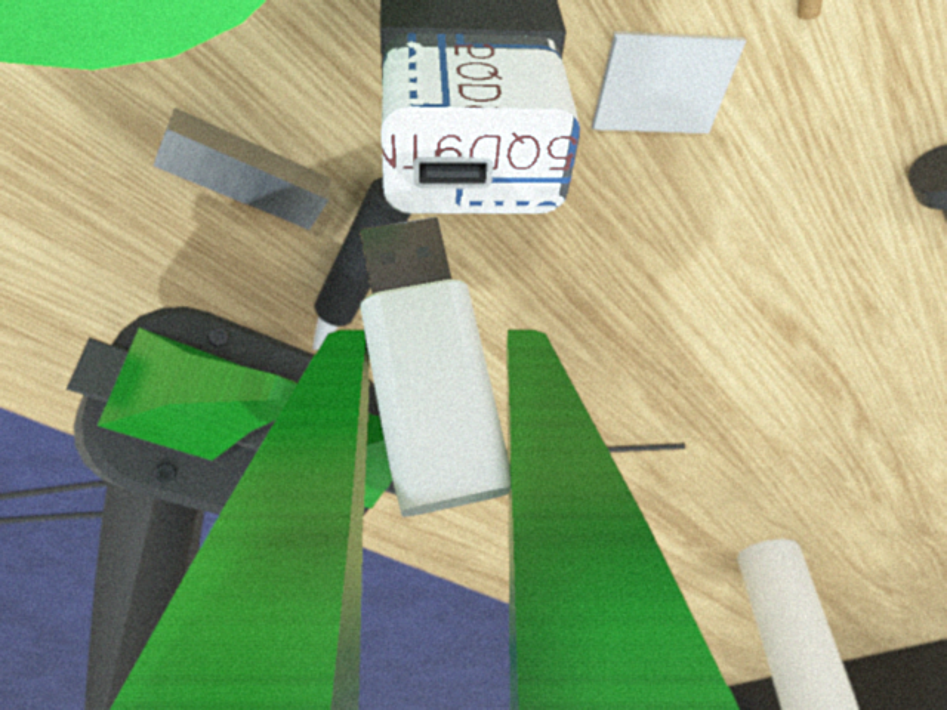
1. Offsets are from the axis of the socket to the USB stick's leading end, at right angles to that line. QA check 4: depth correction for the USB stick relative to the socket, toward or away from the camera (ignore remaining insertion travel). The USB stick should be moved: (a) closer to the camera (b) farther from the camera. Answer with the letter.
b
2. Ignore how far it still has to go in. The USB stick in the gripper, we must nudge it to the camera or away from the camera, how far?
Away from the camera, 7 mm.
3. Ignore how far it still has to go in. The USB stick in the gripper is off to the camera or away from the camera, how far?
To the camera, 7 mm.
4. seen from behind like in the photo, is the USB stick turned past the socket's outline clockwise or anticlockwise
anticlockwise
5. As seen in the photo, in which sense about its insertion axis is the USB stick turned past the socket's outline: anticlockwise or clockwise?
anticlockwise
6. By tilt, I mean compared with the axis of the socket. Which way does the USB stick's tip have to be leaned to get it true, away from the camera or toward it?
Away
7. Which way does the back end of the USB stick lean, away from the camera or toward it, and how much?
Away from the camera, 19 degrees.
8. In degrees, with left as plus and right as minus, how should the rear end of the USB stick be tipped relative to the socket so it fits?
+9°
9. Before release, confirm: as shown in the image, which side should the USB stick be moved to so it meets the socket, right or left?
Right
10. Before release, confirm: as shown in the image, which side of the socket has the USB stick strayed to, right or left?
Left
